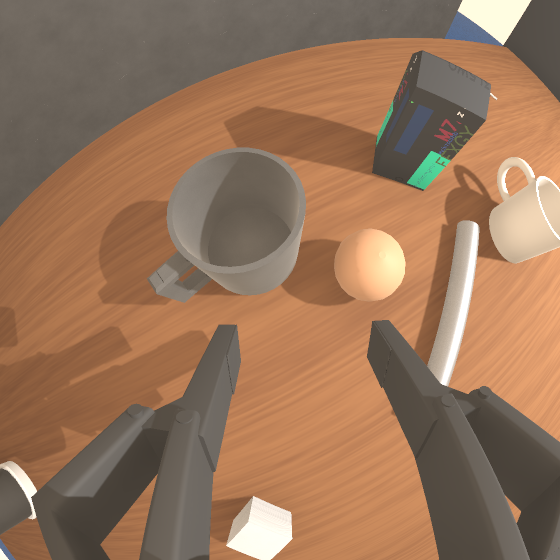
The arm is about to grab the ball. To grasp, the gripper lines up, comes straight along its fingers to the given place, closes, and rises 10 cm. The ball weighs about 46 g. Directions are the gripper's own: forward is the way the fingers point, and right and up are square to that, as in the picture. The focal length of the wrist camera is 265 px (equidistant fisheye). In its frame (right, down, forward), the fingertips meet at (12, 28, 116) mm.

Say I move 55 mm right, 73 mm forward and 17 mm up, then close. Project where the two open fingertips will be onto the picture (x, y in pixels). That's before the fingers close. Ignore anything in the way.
(332, 262) and (409, 262)

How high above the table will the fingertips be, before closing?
32 mm

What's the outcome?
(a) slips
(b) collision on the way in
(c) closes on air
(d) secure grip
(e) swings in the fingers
d

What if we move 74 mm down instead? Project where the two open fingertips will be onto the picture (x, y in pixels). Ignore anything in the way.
(252, 441) and (349, 437)

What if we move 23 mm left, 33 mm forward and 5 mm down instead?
(209, 320) and (313, 319)
